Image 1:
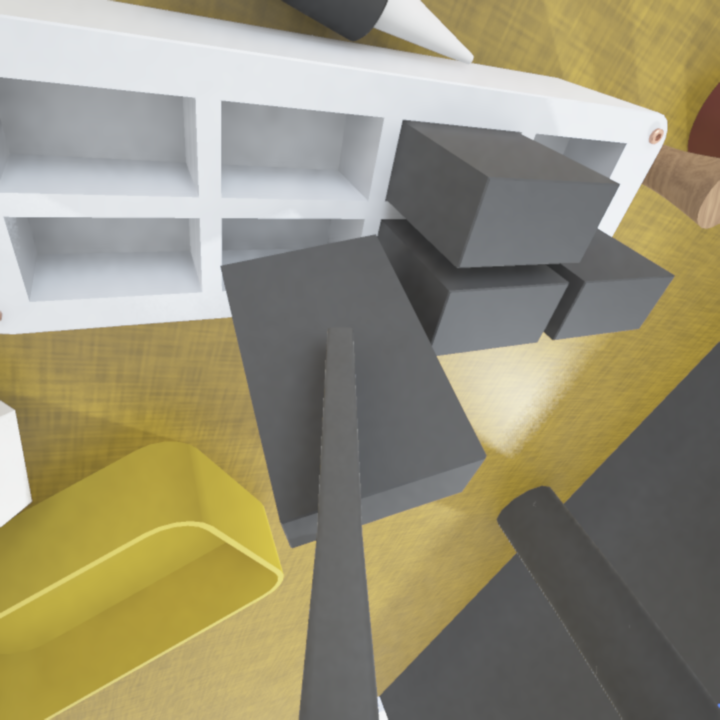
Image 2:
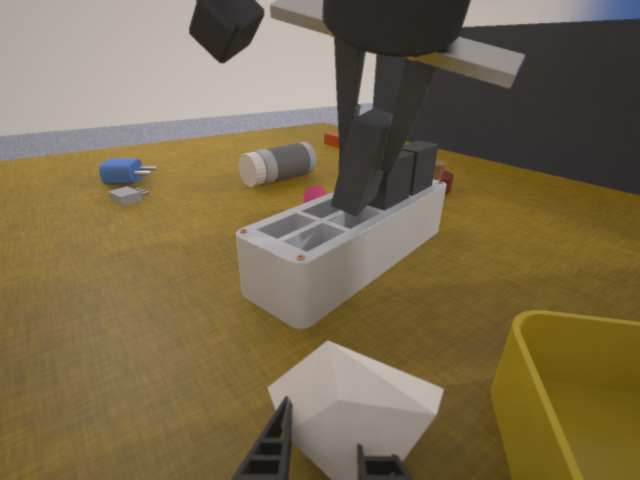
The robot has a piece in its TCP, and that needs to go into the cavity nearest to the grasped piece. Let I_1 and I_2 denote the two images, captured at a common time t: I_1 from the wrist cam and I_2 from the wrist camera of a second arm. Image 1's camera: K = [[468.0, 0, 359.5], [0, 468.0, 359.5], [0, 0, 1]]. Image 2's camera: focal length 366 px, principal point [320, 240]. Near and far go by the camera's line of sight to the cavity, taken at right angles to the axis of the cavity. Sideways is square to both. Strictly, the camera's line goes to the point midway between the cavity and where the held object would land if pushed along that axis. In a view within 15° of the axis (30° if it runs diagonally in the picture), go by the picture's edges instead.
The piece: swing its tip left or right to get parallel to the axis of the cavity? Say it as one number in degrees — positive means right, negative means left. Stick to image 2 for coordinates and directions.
11
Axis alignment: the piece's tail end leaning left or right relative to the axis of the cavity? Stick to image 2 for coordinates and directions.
Right
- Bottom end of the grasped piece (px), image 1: [302, 277]
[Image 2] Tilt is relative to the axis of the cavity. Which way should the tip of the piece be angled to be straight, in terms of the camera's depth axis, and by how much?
Toward the camera, 9°
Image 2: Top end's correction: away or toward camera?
away
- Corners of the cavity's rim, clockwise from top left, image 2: [326, 220], [358, 205], [381, 212], [350, 229]
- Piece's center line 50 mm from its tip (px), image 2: [376, 121]
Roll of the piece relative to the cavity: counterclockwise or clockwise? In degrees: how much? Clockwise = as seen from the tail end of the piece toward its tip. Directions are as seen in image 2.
Counterclockwise, 14°
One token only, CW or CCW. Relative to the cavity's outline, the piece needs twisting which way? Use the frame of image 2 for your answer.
CW
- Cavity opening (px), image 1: [294, 254]
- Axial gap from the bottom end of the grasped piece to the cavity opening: 10.7 mm
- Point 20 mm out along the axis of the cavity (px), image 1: [321, 301]
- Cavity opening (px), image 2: [354, 216]
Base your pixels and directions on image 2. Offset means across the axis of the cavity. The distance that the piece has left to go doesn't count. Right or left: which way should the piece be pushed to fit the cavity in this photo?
It should be pushed to the right.
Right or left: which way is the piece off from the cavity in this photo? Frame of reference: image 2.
It's off to the left.
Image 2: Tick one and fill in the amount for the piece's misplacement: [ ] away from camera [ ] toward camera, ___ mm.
Toward camera, 0.9 mm
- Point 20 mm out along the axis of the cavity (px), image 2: [356, 186]
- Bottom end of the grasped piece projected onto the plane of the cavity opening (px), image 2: [353, 217]
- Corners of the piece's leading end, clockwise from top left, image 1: [219, 264], [375, 233], [370, 288], [235, 318]
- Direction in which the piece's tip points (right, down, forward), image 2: [-0.19, 0.78, 0.59]
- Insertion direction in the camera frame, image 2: [-0.01, 0.89, 0.46]
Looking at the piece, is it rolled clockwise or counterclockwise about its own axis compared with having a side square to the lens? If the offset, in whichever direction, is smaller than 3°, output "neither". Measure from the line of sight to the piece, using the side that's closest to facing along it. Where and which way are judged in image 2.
Clockwise
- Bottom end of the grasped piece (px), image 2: [354, 201]
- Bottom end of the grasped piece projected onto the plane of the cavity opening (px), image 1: [289, 254]
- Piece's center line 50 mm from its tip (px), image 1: [380, 494]
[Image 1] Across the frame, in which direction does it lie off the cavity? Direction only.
left
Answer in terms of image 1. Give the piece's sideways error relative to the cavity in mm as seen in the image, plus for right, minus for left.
-0.9 mm
